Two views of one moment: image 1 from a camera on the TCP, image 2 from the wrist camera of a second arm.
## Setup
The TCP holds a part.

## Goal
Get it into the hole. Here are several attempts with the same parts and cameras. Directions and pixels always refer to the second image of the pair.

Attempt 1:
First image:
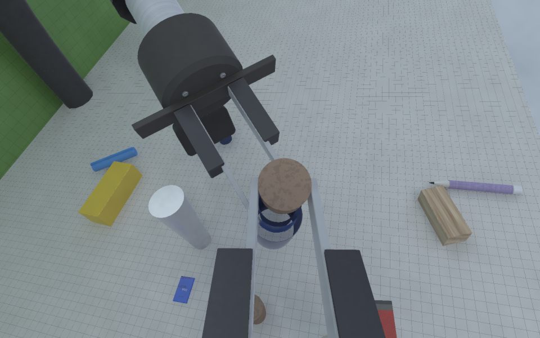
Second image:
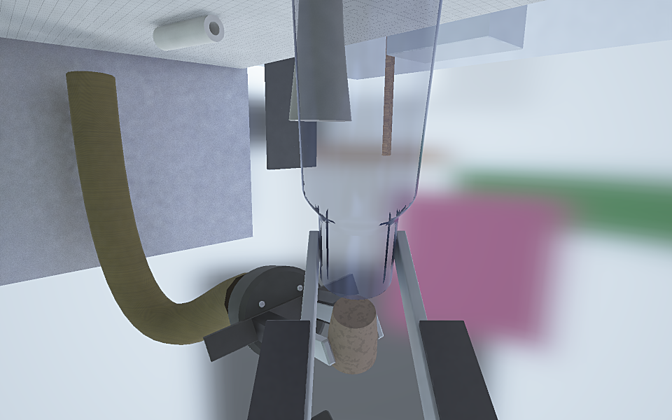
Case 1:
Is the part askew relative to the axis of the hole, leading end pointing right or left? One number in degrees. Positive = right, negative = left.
1
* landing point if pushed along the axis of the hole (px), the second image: (355, 270)
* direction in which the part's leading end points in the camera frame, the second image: [0.02, -0.83, -0.56]

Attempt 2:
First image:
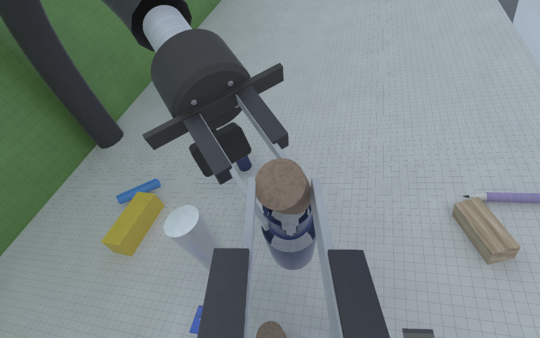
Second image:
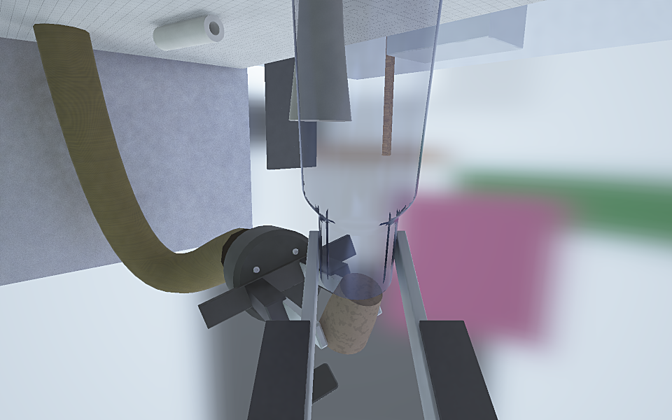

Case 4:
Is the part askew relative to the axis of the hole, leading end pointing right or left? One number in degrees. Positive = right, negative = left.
16
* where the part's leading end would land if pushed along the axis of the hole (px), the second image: (362, 268)
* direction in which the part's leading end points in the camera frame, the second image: [0.27, -0.80, -0.53]

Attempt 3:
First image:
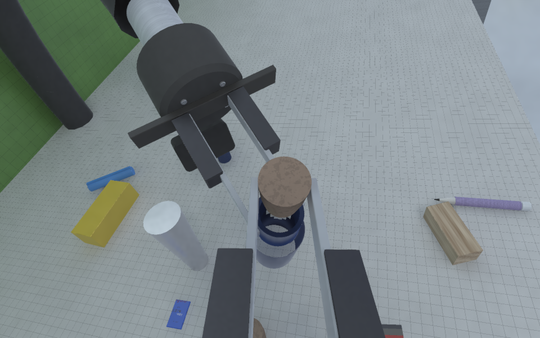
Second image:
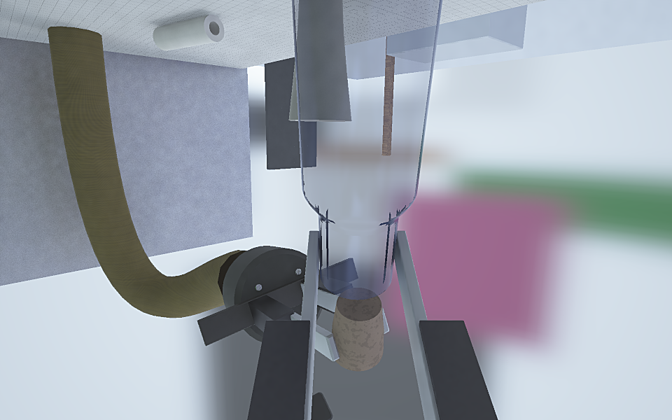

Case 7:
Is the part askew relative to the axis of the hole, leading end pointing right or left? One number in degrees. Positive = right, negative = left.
0
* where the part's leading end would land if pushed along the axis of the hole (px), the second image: (360, 276)
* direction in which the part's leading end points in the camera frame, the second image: [0.00, -0.84, -0.54]

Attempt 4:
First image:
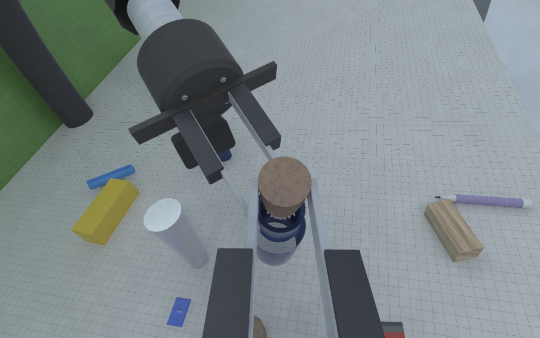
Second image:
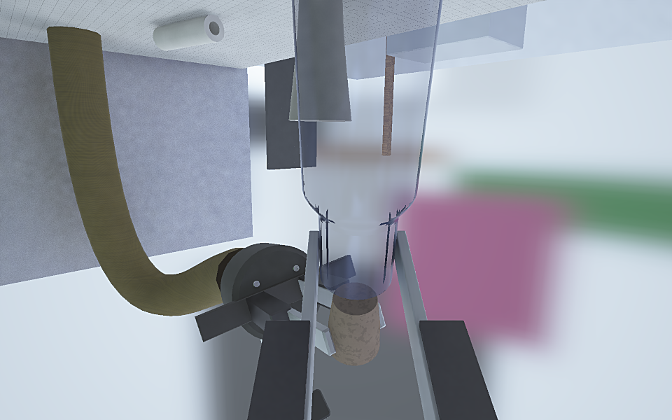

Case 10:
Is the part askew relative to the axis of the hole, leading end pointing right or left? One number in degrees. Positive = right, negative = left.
0
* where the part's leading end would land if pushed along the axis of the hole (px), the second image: (356, 273)
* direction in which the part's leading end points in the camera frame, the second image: [0.00, -0.84, -0.54]
